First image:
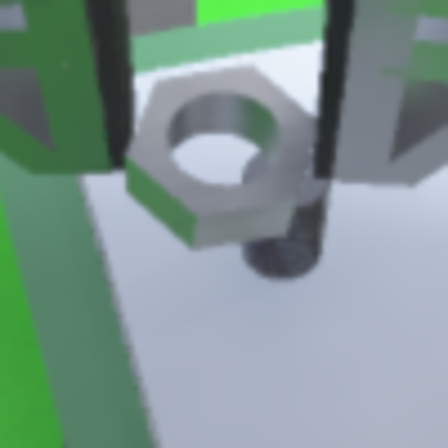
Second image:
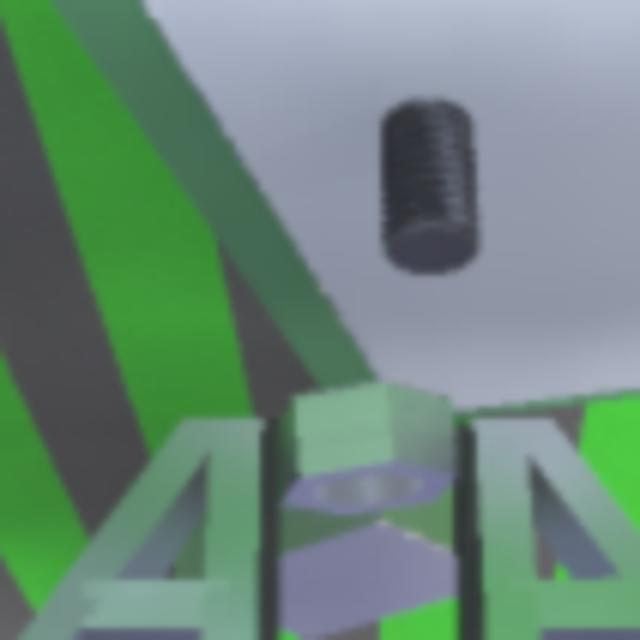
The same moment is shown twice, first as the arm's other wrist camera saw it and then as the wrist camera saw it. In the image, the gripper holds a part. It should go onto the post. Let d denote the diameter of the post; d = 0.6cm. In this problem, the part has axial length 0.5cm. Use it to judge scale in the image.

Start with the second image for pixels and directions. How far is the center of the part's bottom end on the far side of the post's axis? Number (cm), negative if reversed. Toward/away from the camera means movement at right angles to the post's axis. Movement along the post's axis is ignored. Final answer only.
0.57
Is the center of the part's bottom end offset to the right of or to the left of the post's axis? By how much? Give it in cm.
Left, 0.44 cm
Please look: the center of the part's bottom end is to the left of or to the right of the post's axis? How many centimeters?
Left, 0.44 cm
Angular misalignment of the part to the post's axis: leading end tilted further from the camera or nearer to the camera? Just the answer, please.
Nearer
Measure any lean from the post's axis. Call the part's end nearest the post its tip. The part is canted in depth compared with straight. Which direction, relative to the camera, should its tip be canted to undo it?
Away from the camera
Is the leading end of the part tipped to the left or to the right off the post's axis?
Left
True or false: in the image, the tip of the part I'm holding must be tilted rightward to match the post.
True
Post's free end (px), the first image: x=286, y=176
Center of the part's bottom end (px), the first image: x=218, y=177
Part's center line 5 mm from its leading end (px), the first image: x=224, y=138
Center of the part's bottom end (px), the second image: x=361, y=409
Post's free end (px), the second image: x=431, y=252
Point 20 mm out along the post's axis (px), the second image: x=440, y=562
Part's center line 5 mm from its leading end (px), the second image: x=369, y=487
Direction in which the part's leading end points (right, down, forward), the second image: [-0.08, -0.97, 0.24]
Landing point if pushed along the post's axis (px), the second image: x=360, y=300
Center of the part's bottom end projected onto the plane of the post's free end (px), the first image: x=219, y=243
